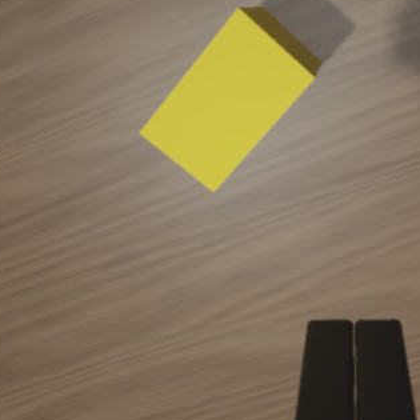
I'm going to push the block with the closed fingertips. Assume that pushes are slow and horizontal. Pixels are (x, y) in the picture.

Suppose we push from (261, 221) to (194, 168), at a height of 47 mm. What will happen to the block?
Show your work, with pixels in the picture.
In the picture, it goes mostly left.
The center of mass is at (239, 94). Projected to the push's height, it's at (228, 103).
The push's line passes below the center of mass.
Pushing left, below the center of mass, turns it clockwise.
Answer: It slides, and turns clockwise by about 25° (seen from above).
